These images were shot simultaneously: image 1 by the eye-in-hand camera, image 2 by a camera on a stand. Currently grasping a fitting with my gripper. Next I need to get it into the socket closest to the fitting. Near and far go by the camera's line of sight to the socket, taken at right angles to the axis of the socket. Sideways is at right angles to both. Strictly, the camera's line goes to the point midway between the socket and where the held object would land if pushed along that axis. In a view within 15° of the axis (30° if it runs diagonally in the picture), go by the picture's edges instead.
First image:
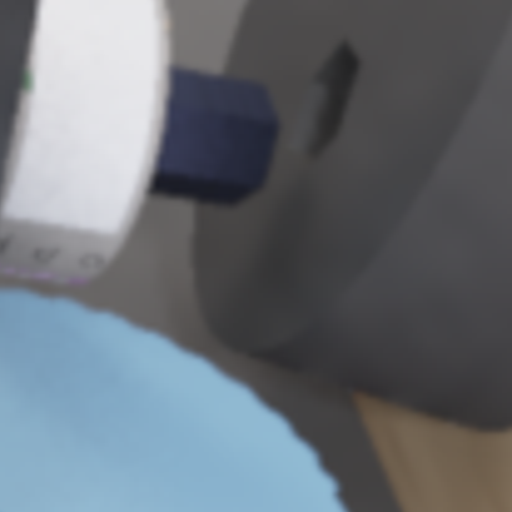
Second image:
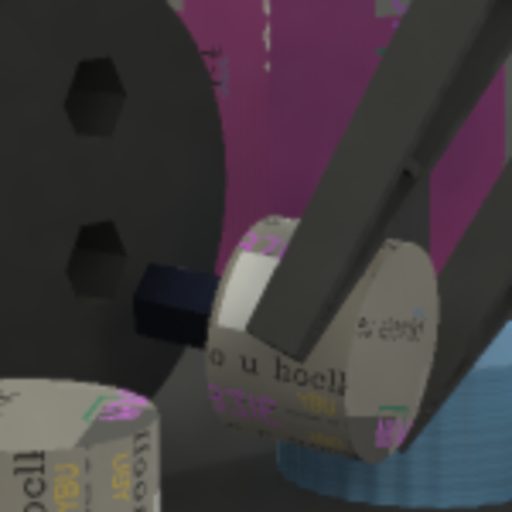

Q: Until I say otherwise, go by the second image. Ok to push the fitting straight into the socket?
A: Not yet. Swing the fitting's rear end 2° toward the top of the picture and 12° nearer to the camera, pivoting on its tip. Turn it 14° anticlockwise, as seen from its rear end. Shift the fitting 4 mm toward the top of the picture and 5 mm nearer to the camera. Then slide it straight in.
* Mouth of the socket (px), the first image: (323, 106)
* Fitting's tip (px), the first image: (251, 147)
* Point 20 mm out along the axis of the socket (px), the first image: (149, 38)
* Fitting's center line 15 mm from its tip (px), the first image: (118, 123)
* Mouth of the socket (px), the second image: (97, 263)
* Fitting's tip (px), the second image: (150, 299)
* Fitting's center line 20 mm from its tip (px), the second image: (273, 326)
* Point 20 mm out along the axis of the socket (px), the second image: (203, 281)
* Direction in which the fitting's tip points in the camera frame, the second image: [-0.84, -0.14, 0.53]
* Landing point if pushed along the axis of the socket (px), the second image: (116, 293)
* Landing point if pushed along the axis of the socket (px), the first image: (308, 168)

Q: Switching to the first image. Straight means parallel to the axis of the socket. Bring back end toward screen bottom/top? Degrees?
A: Toward screen top, 8°

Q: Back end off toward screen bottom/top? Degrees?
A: Toward screen bottom, 8°
